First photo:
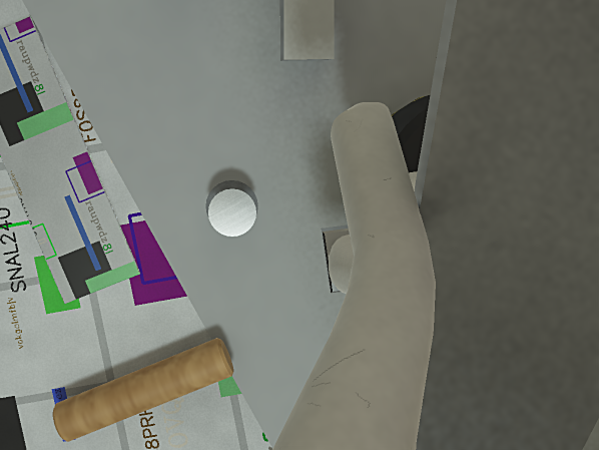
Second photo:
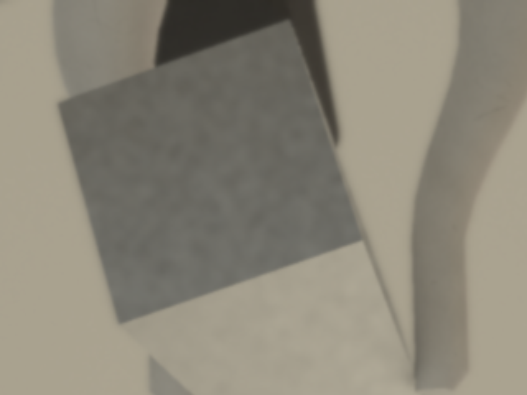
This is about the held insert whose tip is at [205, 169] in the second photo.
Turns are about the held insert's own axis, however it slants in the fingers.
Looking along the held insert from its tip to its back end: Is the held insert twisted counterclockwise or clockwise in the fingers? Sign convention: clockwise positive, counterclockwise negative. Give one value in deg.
-16.8

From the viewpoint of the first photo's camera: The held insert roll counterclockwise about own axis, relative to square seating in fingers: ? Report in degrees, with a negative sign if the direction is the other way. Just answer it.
-16.8

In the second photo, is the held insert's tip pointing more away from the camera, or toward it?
Toward

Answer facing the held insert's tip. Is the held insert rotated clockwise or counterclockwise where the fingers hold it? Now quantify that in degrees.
16.8° counterclockwise

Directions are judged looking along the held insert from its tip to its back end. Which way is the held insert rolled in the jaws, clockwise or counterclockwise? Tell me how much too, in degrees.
16.8° counterclockwise
